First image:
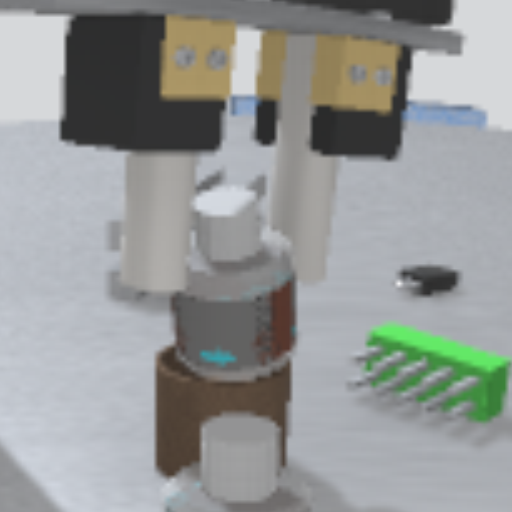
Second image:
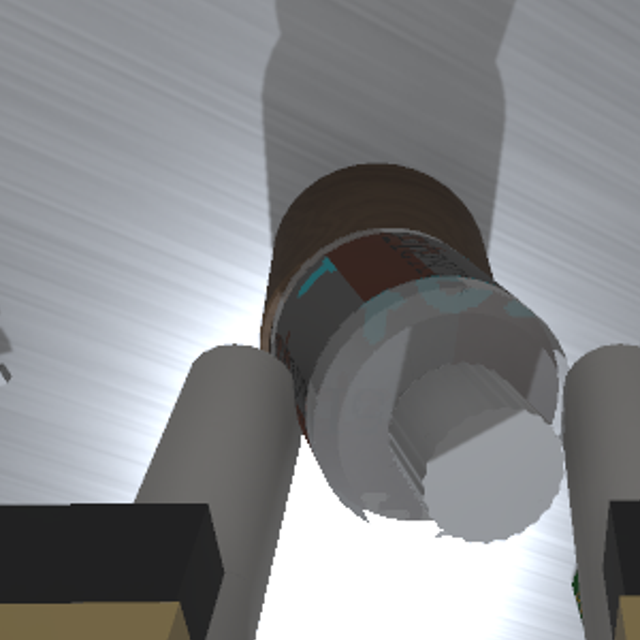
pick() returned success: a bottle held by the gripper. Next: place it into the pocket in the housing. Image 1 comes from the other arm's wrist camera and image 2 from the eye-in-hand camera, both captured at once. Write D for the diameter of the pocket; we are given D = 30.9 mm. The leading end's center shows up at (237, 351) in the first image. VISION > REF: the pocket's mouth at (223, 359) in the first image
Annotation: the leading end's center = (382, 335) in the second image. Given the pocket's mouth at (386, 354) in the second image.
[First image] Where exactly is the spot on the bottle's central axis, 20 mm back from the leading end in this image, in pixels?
(231, 282)

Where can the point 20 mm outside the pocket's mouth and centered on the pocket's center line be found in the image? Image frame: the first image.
(226, 282)

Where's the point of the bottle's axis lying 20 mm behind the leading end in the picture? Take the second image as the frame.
(427, 392)

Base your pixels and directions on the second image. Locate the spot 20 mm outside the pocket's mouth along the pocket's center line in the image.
(391, 435)

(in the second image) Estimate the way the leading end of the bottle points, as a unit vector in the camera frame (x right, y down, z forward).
[-0.38, -0.44, 0.82]

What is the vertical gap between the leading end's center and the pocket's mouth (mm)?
3

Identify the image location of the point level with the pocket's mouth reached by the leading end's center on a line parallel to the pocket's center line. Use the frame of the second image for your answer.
(381, 323)

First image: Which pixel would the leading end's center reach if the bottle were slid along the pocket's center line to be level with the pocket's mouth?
(236, 364)

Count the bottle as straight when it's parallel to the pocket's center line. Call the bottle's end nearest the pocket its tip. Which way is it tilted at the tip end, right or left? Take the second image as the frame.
left

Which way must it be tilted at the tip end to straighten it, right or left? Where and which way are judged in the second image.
right

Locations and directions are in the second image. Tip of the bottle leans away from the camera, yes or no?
Yes

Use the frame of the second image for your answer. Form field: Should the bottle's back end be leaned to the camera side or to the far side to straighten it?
The back end should be leaned 7.6° to the far side.

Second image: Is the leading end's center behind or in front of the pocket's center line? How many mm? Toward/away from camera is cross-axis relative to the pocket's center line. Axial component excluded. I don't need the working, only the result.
5 mm in front

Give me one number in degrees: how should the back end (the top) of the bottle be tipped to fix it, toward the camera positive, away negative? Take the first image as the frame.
-14.5°

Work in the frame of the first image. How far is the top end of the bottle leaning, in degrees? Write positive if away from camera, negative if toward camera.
-14.5°
